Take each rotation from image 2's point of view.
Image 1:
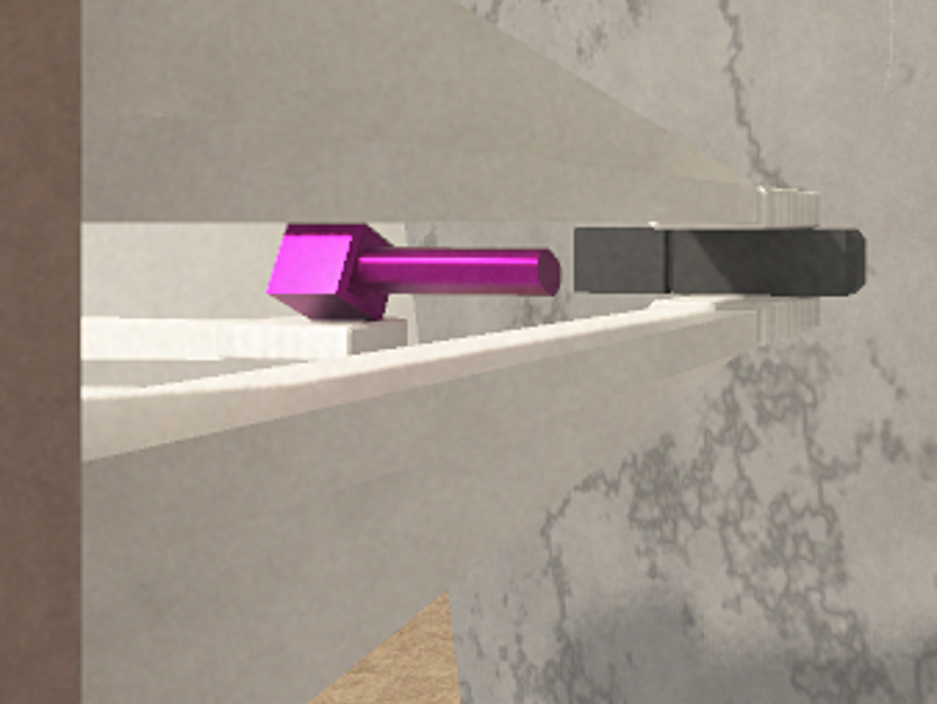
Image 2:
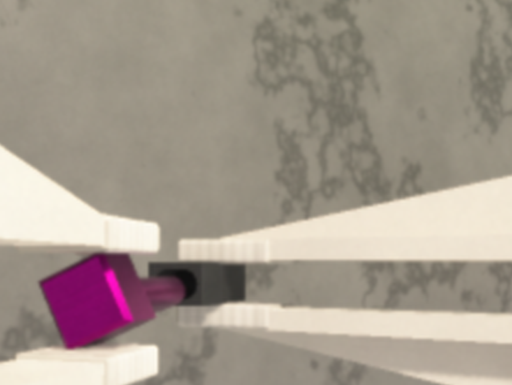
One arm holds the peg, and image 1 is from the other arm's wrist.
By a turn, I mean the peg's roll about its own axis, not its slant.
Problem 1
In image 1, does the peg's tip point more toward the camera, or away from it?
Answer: toward

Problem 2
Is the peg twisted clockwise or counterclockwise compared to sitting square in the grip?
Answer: counterclockwise
